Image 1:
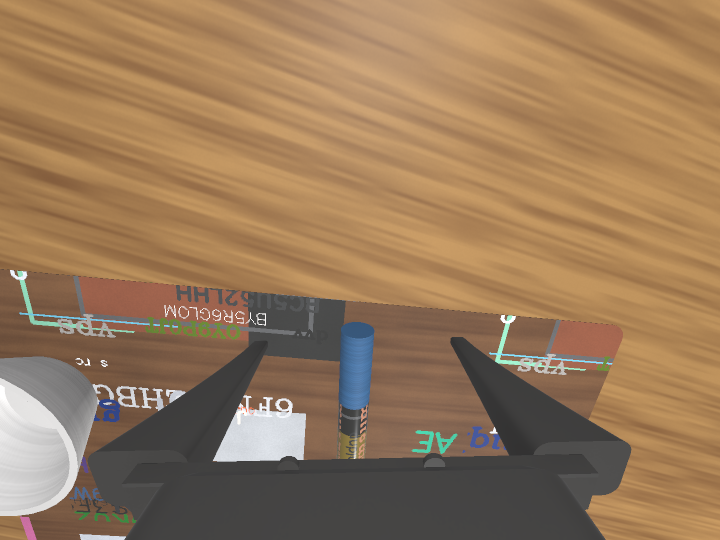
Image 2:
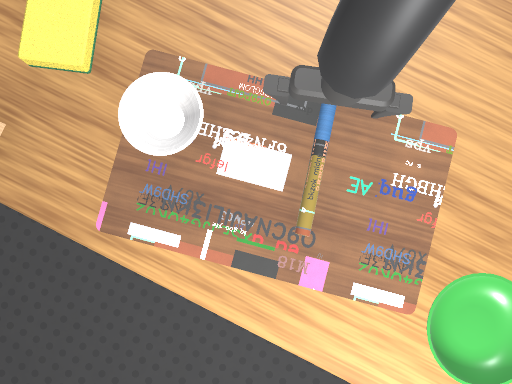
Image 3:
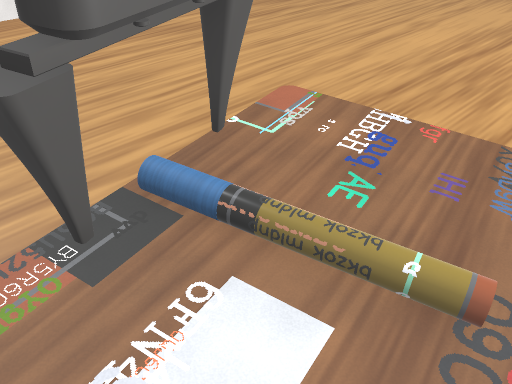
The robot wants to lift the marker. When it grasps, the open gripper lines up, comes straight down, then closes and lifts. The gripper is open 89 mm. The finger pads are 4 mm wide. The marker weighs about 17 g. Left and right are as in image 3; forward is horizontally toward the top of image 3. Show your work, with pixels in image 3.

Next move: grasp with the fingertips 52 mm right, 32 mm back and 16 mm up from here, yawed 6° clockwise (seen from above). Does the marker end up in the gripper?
Open fingertips: (218, 265) and (340, 142)
Their height above the table: 25 mm
Way in: clear.
Between the pads: nothing. They close 9 mm short of it.
Answer: No
